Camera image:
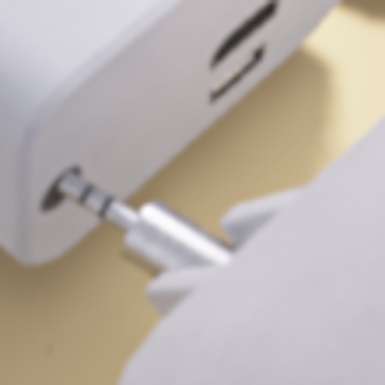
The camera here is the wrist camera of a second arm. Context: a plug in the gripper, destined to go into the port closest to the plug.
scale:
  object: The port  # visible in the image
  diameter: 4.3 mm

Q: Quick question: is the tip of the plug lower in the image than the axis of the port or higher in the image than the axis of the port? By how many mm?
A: higher, 1.2 mm
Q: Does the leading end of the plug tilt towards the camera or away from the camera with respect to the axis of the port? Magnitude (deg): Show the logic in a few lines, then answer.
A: Leading end at (62, 179)
20 mm back along its center line: (175, 251)
If it were straight, that would be at (162, 265)
The difference has a component of 1.9 px away from the camera
At about 2.01 px/mm, that's 1.9 / 2.01 = 0.9 mm
Its back end leans asin(0.9 / 20) = 3° that way, so its leading end points towards the camera
Answer: towards, 3°
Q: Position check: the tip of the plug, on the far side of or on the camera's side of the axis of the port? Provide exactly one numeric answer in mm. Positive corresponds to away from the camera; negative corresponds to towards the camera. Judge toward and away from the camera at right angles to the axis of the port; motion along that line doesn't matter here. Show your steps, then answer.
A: Leading end at (62, 179), port at (60, 189)
Gap along the axis ≈ 0.3 mm
Pushed straight in, it lands at (60, 178)
Its miss has a component of 7.1 px towards the camera
Scale that way ≈ 2.45 px/mm
Offset = 7.1 / 2.45 = 2.9 mm
Answer: -2.9
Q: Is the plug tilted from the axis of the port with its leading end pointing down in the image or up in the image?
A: down
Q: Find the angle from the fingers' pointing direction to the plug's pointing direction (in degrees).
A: 58°
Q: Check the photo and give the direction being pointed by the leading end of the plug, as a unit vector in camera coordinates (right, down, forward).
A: [-0.80, -0.51, 0.31]
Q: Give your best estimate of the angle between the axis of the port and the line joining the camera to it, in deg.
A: 69°
